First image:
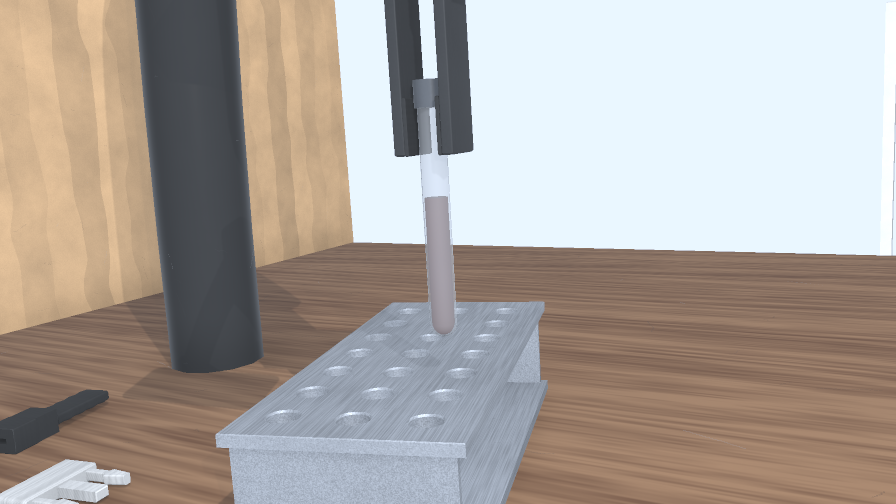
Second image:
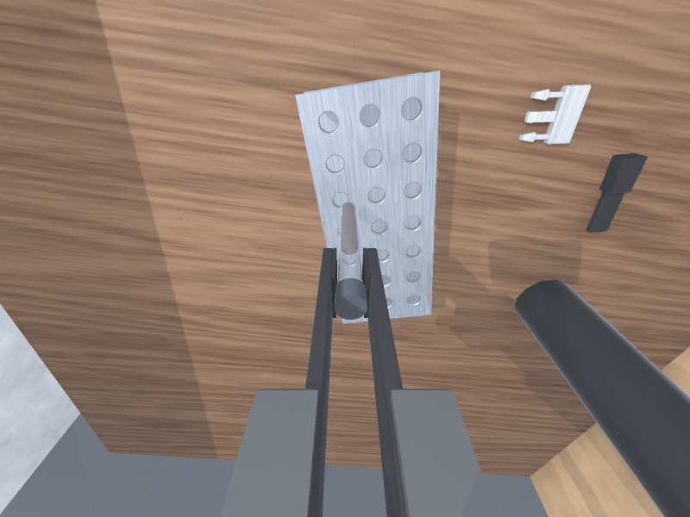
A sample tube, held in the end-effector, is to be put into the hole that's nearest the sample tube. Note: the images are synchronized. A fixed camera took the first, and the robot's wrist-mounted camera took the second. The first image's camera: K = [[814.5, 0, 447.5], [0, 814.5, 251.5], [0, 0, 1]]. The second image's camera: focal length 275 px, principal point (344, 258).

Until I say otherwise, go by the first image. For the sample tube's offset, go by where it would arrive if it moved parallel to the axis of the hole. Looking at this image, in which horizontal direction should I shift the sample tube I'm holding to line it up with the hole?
To the right.
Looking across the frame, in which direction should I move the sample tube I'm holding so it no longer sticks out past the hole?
To the right.
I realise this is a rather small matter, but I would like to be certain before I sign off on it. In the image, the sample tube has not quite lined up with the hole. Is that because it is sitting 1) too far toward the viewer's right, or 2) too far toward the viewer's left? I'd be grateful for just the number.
2
